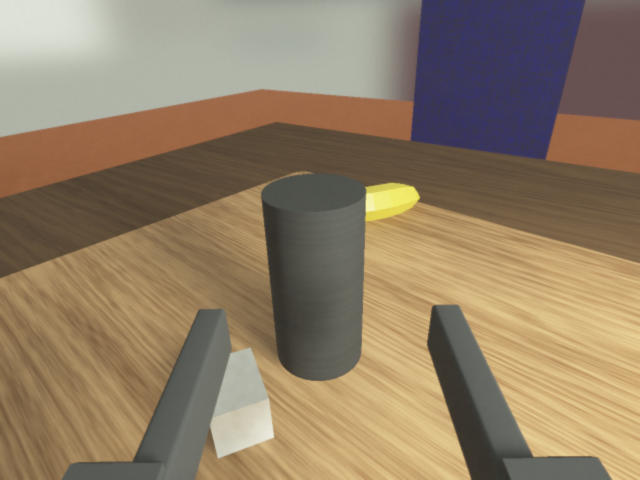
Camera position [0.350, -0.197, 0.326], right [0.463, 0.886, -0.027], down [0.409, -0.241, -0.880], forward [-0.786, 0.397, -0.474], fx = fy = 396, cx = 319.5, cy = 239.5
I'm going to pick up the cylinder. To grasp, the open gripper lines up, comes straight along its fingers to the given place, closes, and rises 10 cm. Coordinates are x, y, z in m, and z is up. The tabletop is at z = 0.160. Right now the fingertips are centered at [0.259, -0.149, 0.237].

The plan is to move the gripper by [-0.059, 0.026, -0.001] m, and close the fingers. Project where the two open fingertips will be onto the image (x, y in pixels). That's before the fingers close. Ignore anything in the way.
[246, 241] and [386, 238]

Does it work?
Yes
